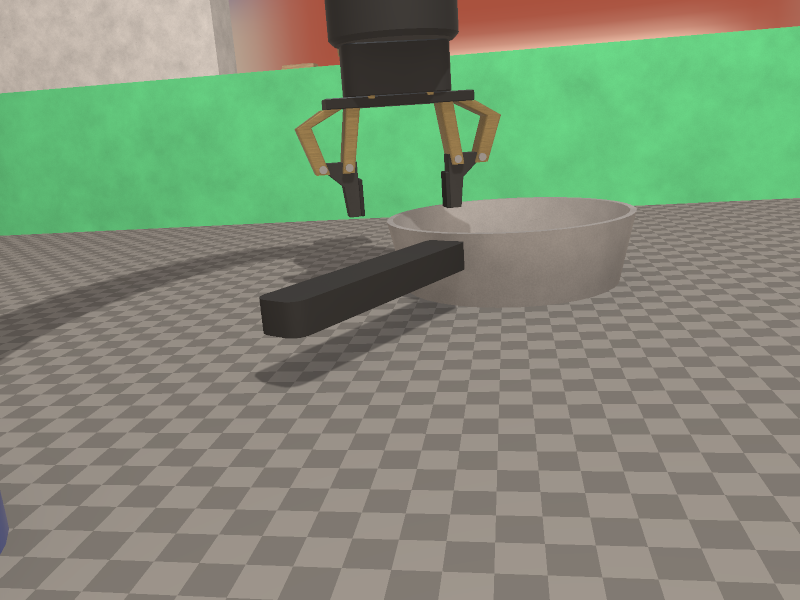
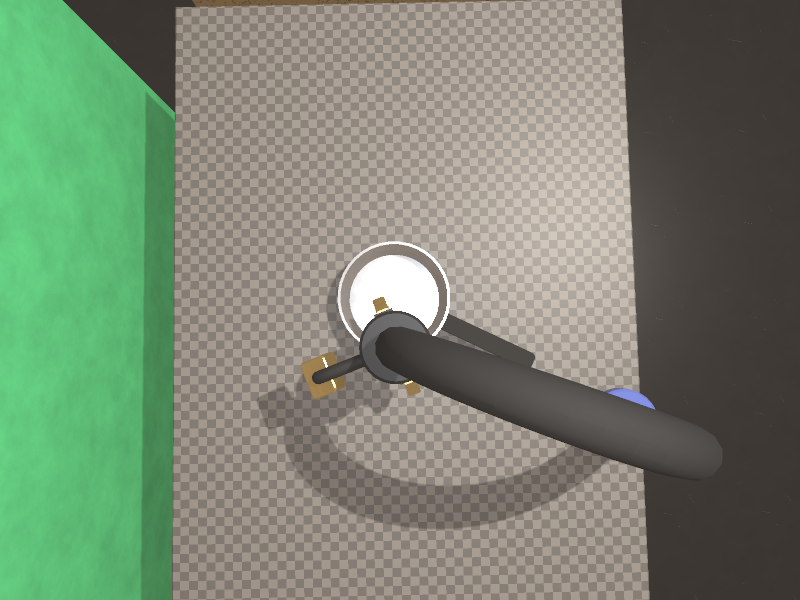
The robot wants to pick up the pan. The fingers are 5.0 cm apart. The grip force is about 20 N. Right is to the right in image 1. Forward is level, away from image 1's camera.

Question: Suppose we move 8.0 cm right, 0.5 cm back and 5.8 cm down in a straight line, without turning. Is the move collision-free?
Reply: No.
